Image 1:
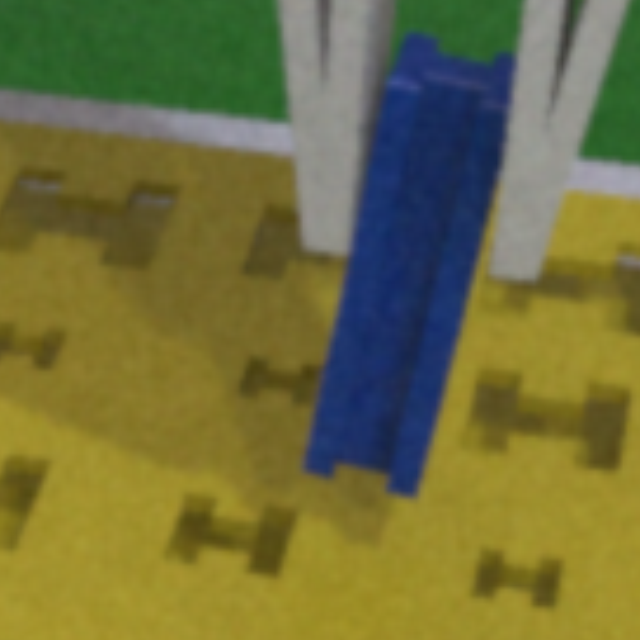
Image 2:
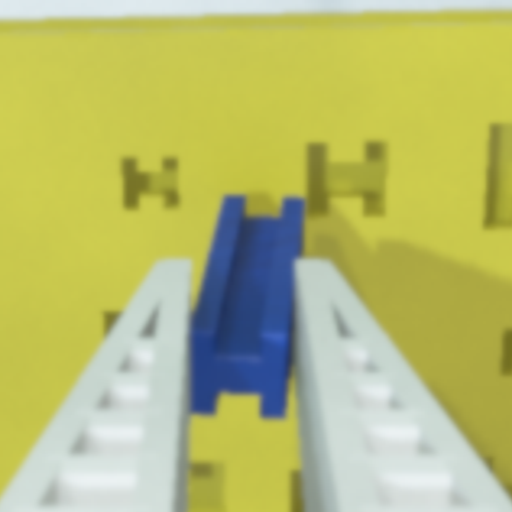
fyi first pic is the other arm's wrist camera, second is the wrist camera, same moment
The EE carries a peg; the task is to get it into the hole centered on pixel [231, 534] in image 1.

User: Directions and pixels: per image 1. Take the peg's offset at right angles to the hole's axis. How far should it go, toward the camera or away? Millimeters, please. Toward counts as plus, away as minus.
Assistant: +3 mm
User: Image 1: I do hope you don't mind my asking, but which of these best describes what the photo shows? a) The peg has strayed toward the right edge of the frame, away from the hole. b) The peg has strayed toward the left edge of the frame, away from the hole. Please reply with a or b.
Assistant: a
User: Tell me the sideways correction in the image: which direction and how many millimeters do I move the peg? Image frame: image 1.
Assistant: Left, 12 mm
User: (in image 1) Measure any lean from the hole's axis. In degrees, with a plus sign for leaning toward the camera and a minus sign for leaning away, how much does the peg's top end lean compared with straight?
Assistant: -2°
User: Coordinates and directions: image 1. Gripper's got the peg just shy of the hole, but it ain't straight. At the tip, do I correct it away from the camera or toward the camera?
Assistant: Away
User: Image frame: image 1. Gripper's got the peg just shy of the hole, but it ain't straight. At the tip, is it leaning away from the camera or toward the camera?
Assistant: Toward
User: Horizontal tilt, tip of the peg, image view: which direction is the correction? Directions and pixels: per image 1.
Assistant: Right
